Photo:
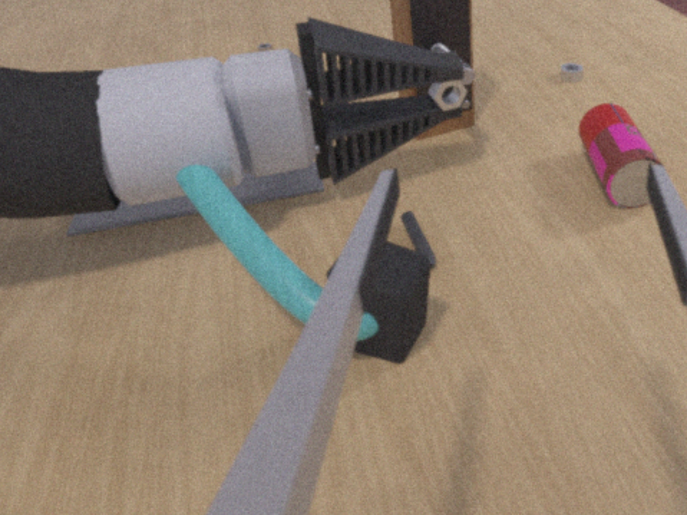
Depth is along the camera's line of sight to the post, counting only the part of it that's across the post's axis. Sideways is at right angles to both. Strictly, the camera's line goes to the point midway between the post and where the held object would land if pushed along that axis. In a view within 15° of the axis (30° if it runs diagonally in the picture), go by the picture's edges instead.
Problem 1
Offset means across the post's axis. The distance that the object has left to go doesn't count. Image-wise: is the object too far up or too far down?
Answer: Too far down
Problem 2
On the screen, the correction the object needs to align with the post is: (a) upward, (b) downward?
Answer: (a) upward
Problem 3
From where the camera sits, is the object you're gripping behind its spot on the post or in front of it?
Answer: In front
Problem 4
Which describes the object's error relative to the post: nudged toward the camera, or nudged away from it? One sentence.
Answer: It's nudged toward the camera.
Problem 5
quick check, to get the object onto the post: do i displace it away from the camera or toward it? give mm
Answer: away from the camera, 10 mm
